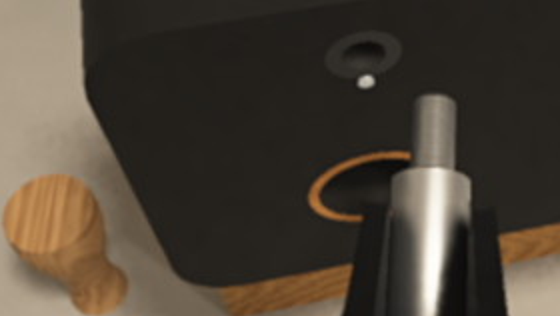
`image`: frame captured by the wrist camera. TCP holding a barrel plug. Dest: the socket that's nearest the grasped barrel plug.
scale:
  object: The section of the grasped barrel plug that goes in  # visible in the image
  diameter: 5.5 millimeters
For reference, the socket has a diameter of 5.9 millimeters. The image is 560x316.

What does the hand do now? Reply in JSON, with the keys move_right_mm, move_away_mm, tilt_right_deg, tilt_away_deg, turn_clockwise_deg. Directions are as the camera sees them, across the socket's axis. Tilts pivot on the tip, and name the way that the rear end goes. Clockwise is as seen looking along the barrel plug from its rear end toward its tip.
{"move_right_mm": -7.5, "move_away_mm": -1.6, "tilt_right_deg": 15, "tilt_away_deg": -7, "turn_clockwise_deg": 0}
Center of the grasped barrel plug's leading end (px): (434, 99)
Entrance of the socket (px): (363, 55)
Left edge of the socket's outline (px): (340, 60)
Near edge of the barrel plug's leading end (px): (433, 92)
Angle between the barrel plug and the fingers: 45°
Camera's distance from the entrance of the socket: 13.4 cm
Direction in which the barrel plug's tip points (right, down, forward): [0.03, -0.91, 0.42]
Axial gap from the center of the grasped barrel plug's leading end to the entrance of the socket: 8 mm
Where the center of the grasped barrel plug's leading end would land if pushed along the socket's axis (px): (421, 48)
